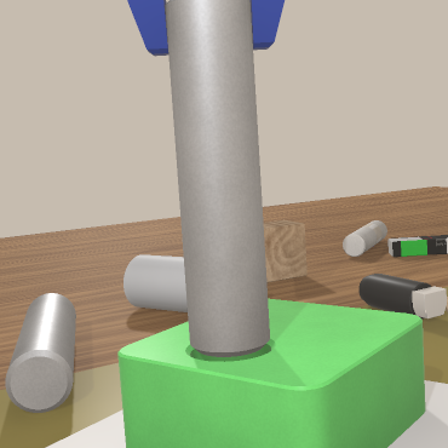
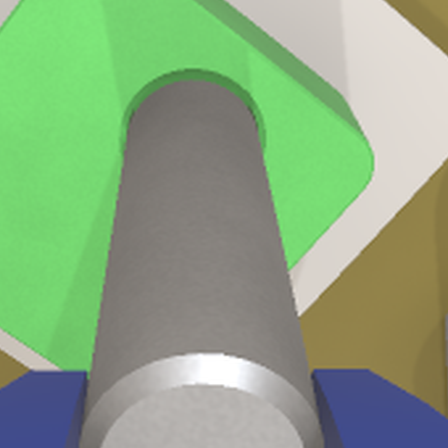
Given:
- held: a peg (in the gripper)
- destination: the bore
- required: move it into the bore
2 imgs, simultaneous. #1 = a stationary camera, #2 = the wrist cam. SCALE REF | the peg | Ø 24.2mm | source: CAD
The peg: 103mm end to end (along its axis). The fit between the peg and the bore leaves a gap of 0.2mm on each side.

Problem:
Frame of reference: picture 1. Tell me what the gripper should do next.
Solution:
It's lined up and straight, so push it straight in.
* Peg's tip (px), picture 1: (230, 346)
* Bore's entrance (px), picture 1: (230, 346)
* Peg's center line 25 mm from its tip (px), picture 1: (225, 264)
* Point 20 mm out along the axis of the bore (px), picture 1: (226, 281)
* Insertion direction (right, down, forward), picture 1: [0.06, 0.99, 0.13]
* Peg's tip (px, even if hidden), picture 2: (192, 140)
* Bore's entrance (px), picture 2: (192, 139)
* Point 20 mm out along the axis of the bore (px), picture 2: (194, 176)
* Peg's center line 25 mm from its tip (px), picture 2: (194, 187)
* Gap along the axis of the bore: 0 mm
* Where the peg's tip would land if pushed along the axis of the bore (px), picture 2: (192, 139)
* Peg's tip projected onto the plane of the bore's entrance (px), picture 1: (230, 346)
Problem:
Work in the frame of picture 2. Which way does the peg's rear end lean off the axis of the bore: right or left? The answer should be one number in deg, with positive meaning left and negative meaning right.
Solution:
0
